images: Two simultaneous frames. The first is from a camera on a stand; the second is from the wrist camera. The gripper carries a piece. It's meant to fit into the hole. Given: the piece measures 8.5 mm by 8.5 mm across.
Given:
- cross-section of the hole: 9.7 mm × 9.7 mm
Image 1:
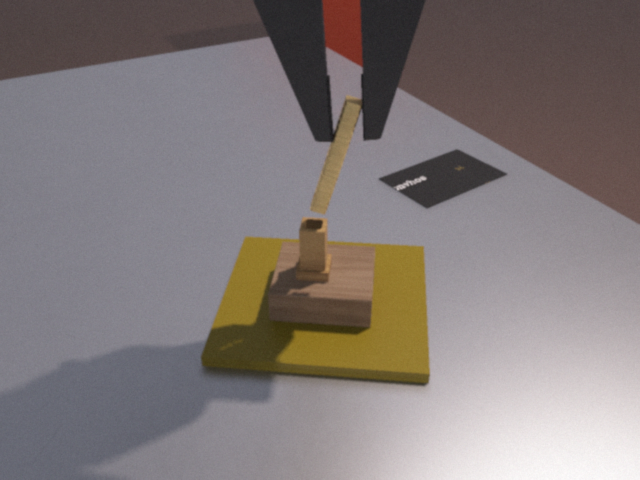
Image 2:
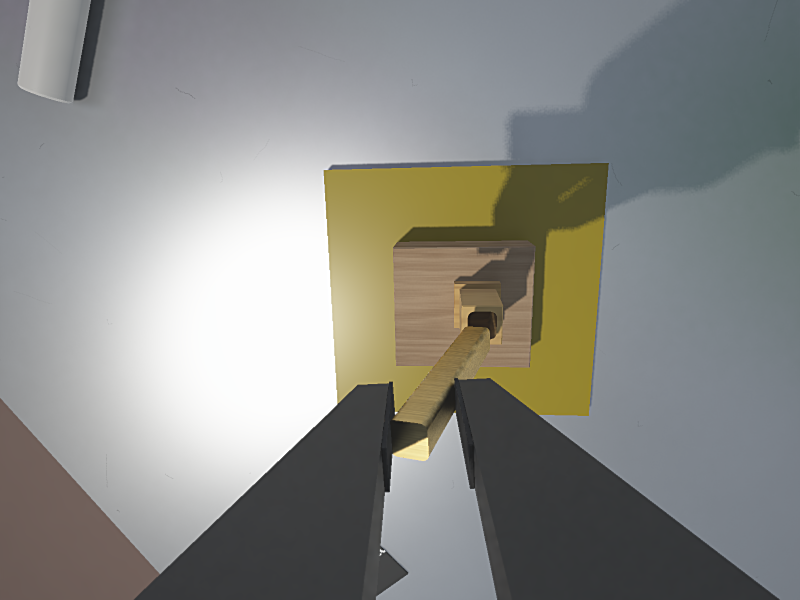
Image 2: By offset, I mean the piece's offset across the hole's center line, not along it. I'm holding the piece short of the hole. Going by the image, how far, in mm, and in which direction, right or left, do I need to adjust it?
3 mm, right
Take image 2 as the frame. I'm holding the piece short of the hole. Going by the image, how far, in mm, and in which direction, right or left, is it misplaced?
3 mm, left
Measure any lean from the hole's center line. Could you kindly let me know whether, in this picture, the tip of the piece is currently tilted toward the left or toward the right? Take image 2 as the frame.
The tip is tilted toward the right.
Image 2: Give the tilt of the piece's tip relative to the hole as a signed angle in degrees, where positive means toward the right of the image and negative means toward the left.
+16°
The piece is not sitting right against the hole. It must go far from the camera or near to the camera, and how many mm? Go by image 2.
Near to the camera, by 1 mm.
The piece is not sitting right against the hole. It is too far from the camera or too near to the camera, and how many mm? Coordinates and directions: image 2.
Too far from the camera, by 1 mm.
